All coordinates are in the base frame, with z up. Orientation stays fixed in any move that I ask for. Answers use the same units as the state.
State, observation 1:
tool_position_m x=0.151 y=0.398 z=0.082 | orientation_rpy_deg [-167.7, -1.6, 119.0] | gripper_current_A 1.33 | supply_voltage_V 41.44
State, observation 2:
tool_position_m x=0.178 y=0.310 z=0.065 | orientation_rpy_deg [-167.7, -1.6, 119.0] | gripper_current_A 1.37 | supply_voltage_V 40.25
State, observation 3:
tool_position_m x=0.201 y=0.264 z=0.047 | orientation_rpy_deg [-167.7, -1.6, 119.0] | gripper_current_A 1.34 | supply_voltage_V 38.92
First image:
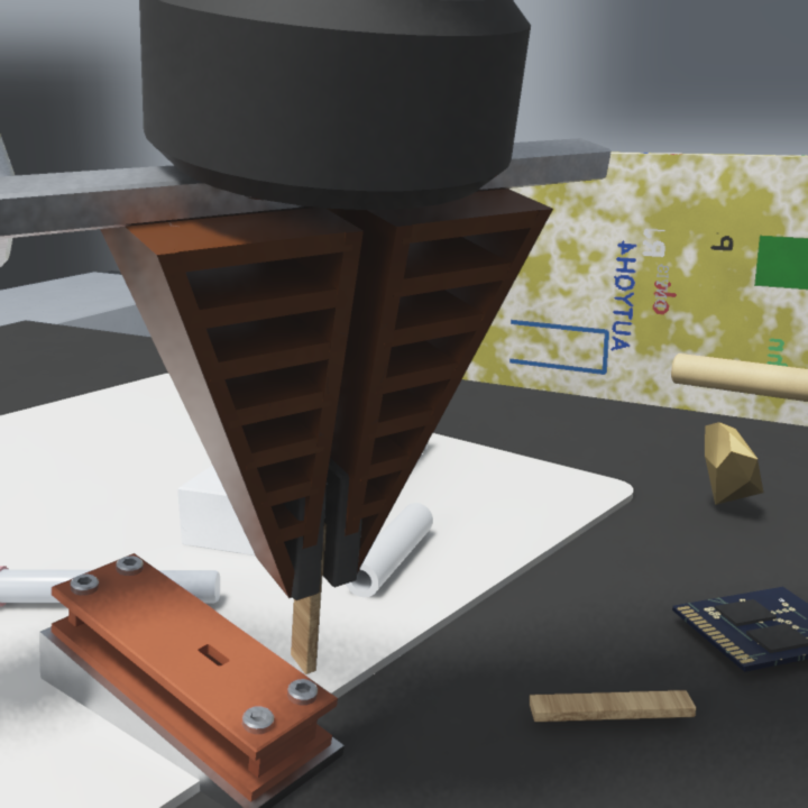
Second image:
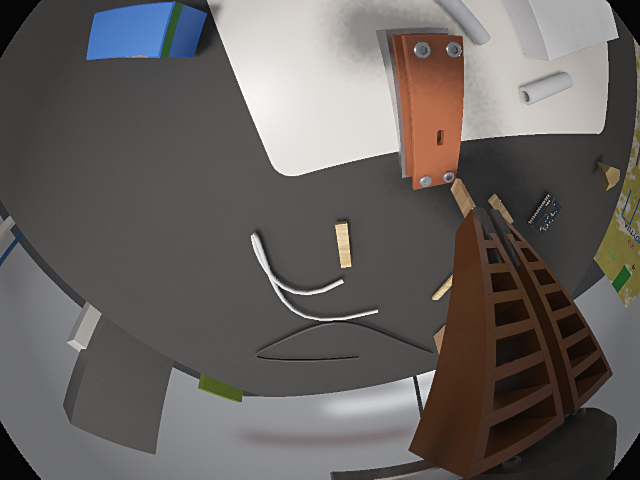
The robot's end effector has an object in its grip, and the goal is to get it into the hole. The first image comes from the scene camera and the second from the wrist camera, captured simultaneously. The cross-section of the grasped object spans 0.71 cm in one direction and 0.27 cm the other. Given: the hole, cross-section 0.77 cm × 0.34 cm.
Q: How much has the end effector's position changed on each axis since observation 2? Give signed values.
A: x=0.023 y=-0.046 z=-0.018
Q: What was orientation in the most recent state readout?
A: [-167.7, -1.6, 119.0]
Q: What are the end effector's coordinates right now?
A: x=0.201 y=0.264 z=0.047
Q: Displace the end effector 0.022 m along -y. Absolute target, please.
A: x=0.201 y=0.242 z=0.047
